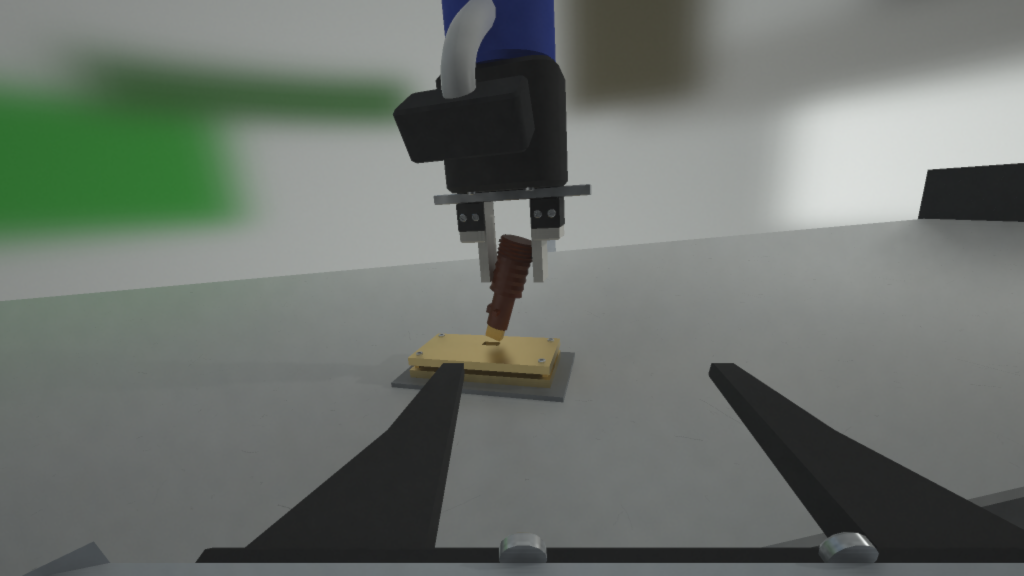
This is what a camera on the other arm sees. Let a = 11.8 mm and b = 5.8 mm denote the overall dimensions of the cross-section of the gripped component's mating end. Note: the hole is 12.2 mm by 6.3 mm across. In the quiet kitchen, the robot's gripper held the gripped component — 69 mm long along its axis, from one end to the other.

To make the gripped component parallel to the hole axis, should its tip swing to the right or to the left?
right

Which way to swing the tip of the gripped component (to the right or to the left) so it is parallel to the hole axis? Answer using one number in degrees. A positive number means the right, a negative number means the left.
17

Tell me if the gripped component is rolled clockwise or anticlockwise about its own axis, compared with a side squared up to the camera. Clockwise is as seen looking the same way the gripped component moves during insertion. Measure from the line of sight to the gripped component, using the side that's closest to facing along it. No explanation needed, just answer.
clockwise

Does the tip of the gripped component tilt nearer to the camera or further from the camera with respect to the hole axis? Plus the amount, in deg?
further, 7 degrees

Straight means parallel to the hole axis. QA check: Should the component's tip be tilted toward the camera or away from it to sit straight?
The tip should be tilted 7° toward the camera.

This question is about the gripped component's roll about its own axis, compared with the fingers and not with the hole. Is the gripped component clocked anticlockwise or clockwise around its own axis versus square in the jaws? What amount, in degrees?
clockwise, 8 degrees

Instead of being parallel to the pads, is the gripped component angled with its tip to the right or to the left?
left

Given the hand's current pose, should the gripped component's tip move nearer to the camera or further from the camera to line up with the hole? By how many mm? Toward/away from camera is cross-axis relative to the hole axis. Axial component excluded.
further, 1.1 mm
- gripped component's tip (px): (494, 337)
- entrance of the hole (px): (491, 343)
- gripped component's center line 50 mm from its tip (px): (511, 268)
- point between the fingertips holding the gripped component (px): (515, 279)
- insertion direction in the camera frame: [0.06, 0.97, 0.24]
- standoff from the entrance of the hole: 5.0 mm
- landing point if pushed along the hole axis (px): (494, 343)
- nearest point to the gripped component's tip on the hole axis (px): (490, 336)
